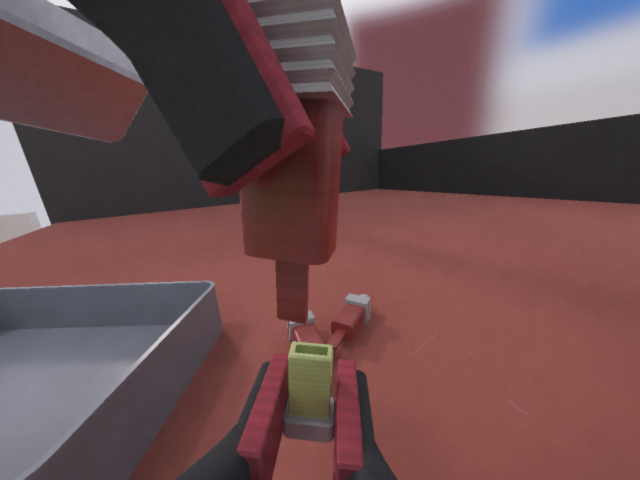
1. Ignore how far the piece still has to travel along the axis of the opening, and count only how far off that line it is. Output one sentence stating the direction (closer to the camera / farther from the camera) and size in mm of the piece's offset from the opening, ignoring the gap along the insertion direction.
The piece is 0.7 mm farther from the camera.
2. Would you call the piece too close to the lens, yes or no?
No
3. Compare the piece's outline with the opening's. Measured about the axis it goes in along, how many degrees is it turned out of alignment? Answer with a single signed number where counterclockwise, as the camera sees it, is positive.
-10 degrees
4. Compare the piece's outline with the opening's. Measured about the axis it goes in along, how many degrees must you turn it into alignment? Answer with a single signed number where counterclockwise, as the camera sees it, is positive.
+10 degrees
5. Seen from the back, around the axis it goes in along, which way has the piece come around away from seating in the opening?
Clockwise
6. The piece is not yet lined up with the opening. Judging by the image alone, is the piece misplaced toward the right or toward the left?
Toward the left
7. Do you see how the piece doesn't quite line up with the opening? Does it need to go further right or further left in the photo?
It needs to go further right.
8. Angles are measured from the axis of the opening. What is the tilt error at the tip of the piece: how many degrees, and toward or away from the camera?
2° away from the camera
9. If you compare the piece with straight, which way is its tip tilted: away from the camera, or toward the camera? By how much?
Away from the camera, 2 degrees
